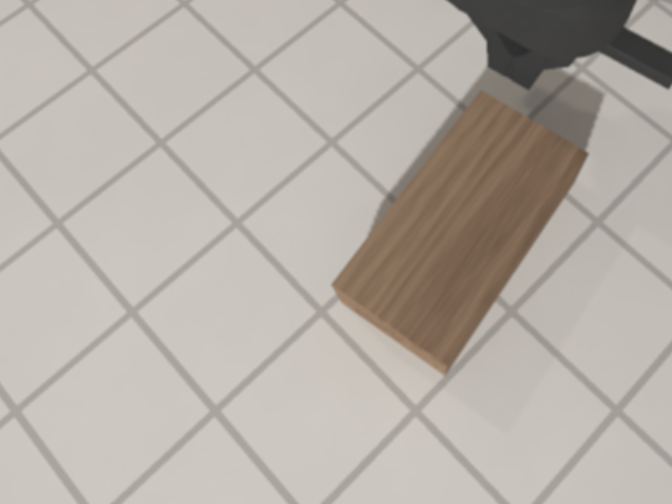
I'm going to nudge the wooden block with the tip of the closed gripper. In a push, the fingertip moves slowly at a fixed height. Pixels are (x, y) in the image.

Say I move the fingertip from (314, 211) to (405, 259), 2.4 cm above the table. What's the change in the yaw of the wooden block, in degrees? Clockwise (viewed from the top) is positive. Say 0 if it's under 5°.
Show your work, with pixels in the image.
In the image, it goes mostly right.
The center of mass is at (463, 228). Projected to the push's height, it's at (464, 220).
The push's line passes below the center of mass.
Pushing right, below the center of mass, turns it counterclockwise.
Answer: -21
